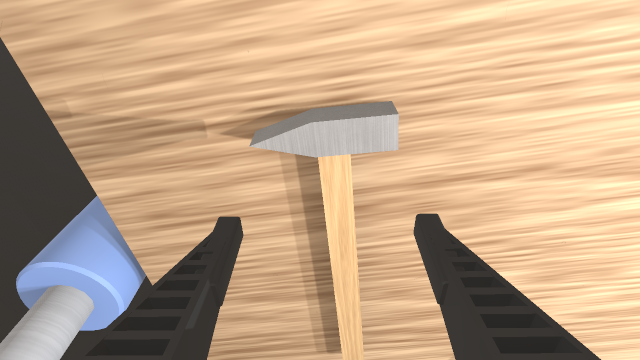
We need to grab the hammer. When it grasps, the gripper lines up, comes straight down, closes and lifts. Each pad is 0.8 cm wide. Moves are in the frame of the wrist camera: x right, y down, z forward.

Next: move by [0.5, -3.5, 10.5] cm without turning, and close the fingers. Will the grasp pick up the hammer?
Yes
